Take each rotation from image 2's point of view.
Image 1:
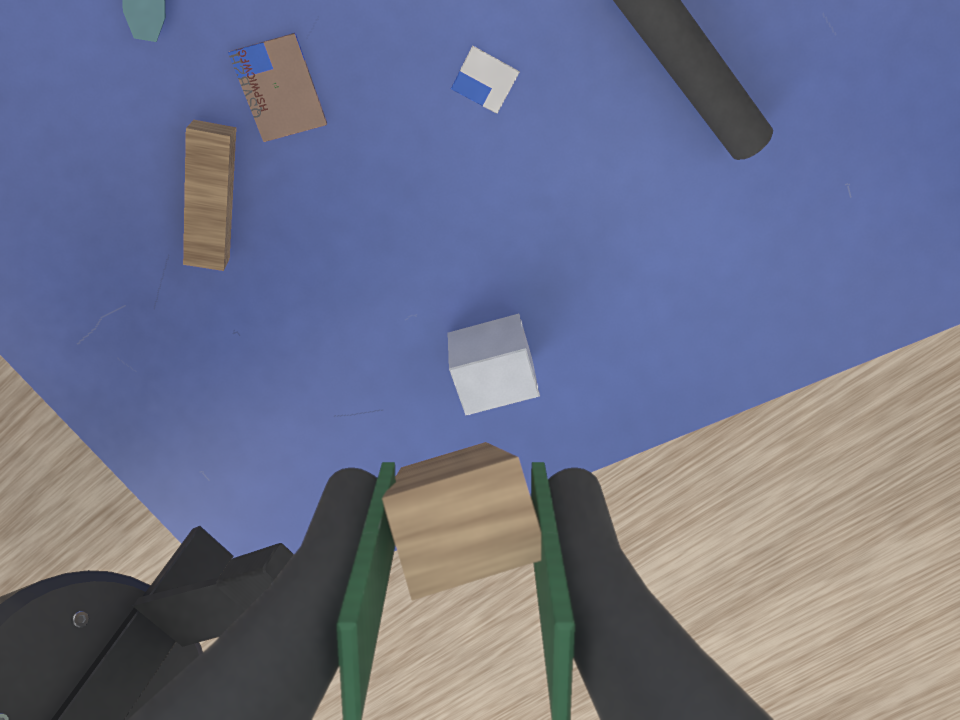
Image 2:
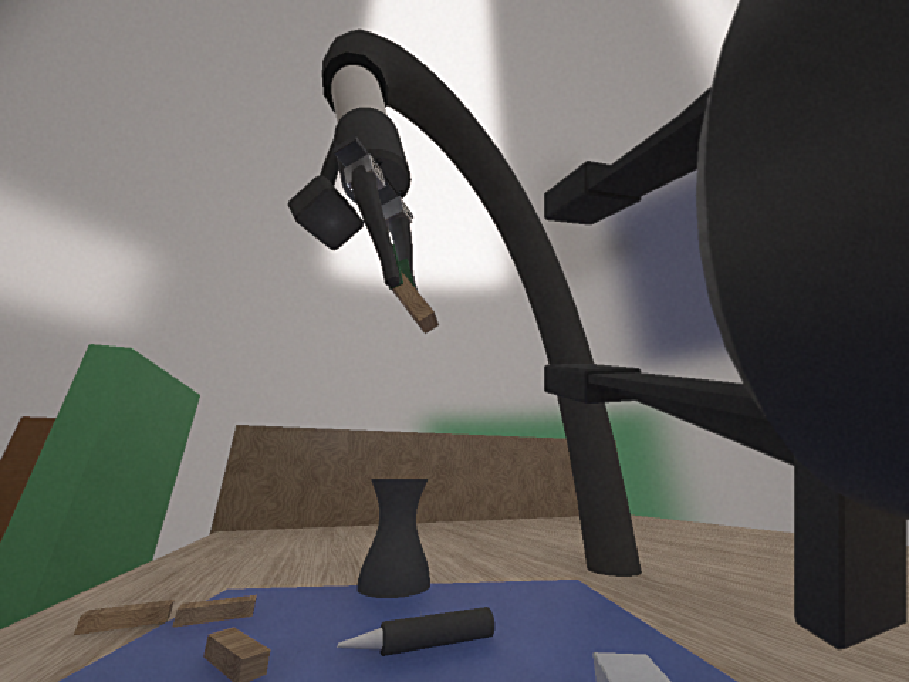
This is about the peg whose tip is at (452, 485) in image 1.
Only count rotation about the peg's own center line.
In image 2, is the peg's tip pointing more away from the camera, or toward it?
toward
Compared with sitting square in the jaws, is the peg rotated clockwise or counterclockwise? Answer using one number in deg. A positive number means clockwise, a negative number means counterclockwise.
16
